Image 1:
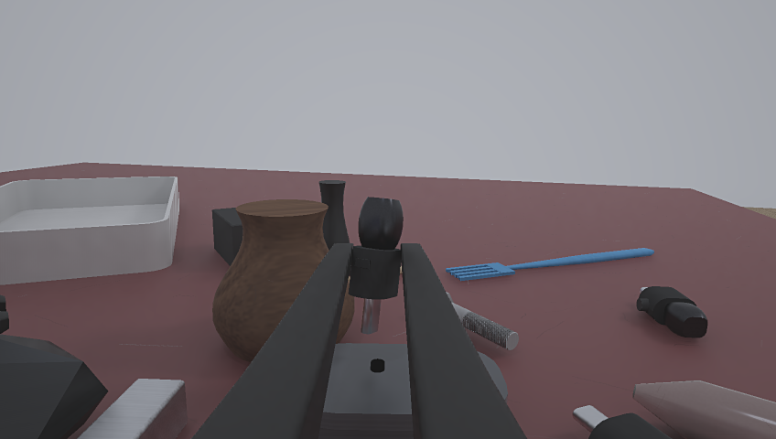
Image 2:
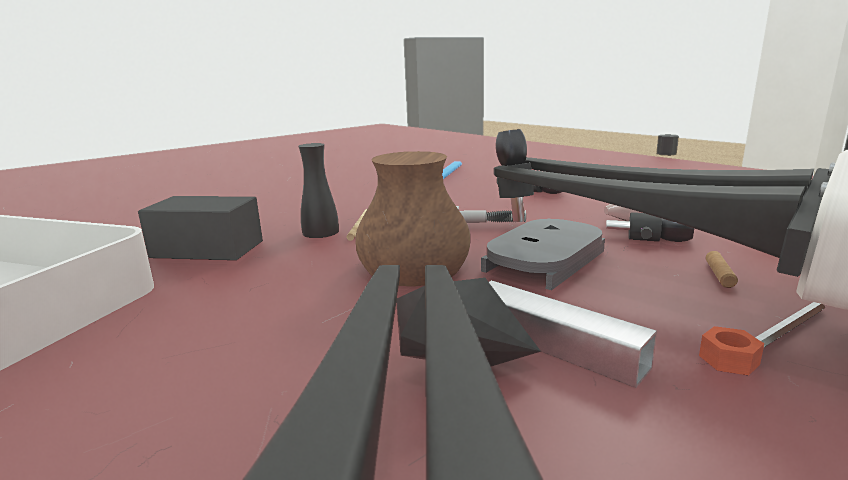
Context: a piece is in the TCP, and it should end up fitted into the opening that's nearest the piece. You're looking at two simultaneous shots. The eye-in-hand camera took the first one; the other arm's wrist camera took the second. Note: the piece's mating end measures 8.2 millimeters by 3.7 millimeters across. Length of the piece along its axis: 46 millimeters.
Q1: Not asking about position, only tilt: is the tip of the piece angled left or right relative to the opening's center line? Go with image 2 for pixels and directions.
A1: Right
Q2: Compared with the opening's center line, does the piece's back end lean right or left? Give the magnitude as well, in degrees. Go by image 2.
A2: Left, 8°
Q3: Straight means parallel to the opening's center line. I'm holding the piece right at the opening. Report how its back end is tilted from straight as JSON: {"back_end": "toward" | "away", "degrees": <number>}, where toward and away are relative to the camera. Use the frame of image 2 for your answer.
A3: {"back_end": "away", "degrees": 10}
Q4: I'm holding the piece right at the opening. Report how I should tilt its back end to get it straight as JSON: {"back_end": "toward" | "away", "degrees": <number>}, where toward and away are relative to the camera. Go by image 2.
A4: {"back_end": "toward", "degrees": 10}
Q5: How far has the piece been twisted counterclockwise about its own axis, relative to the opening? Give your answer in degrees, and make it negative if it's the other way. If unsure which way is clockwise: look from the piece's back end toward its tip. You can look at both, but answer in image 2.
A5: -27
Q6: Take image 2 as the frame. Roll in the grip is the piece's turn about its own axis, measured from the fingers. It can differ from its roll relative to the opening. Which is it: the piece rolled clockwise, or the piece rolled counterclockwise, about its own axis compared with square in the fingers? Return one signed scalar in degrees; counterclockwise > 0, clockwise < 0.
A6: -26
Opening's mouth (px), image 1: (377,365)
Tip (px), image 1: (369,331)
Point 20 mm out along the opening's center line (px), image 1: (378,309)
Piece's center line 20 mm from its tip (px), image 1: (375,273)
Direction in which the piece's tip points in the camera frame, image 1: [-0.11, 0.99, 0.01]
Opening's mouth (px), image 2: (530,239)
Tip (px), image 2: (519,221)
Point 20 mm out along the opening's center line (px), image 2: (531,201)
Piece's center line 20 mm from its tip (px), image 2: (514,181)
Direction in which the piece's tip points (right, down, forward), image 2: [0.13, 0.98, 0.14]
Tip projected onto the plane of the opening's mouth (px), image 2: (518,239)
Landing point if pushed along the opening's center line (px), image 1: (369,357)
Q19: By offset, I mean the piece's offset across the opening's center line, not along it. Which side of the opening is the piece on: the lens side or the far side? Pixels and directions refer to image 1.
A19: the far side
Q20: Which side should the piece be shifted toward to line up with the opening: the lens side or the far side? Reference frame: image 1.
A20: the lens side
